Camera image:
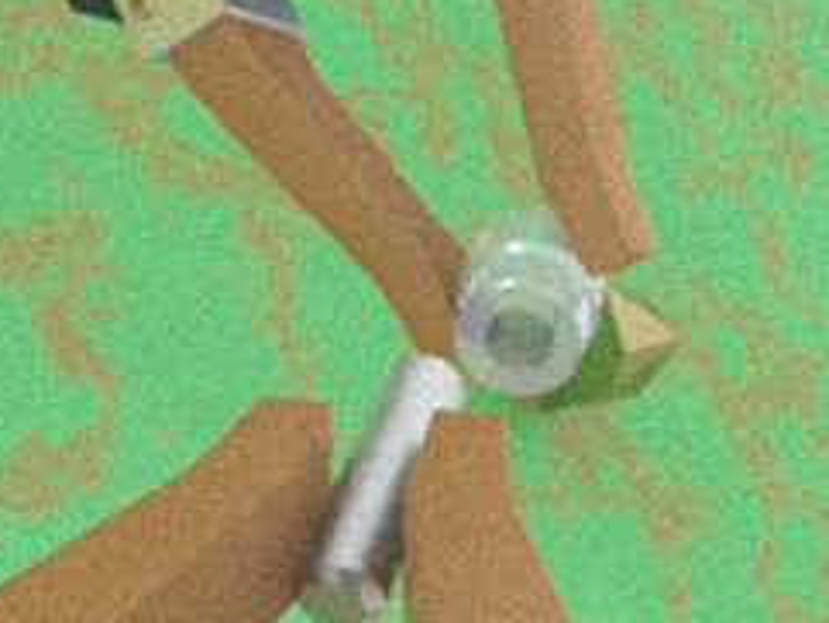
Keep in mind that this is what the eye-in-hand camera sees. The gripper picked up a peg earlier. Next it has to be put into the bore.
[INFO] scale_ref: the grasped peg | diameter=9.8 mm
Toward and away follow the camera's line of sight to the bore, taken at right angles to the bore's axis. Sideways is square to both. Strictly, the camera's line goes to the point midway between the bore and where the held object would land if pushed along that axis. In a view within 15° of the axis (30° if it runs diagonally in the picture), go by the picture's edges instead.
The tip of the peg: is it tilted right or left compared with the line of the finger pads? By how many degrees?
6° right
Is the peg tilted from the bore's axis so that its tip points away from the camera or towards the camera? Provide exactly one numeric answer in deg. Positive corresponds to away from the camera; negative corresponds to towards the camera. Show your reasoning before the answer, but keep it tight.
Tip at (428,378)
30 mm back along its center line: (346,574)
If it were straight, that would be at (364,534)
The difference has a component of 47.6 px away from the camera
At about 7.78 px/mm, that's 47.6 / 7.78 = 6.1 mm
Its rear end leans asin(6.1 / 30) = 12° that way, so its tip points towards the camera
Answer: -12
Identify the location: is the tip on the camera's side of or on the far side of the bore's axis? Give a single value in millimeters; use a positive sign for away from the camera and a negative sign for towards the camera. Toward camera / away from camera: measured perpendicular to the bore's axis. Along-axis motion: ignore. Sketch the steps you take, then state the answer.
Tip at (428,378), bore at (518,340)
Gap along the axis ≈ 20.2 mm
Pushed straight in, it lands at (458,303)
Its miss has a component of 17.1 px towards the camera
Scale that way ≈ 6.23 px/mm
Offset = 17.1 / 6.23 = 2.7 mm
Answer: -2.7
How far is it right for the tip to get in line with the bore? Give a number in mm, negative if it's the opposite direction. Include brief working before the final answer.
Tip at (428,378), bore at (518,340)
Gap along the axis ≈ 20.2 mm
Pushed straight in, it lands at (458,303)
Its miss has a component of 68.8 px left
Scale that way ≈ 7.21 px/mm
Offset = 68.8 / 7.21 = 9.5 mm
Answer: 9.5
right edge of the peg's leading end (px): (455,387)
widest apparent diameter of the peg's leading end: 58 px
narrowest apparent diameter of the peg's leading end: 41 px
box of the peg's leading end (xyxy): [399, 356, 456, 399]
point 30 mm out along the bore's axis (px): (483,465)
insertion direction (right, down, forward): [0.00, -0.43, 0.90]
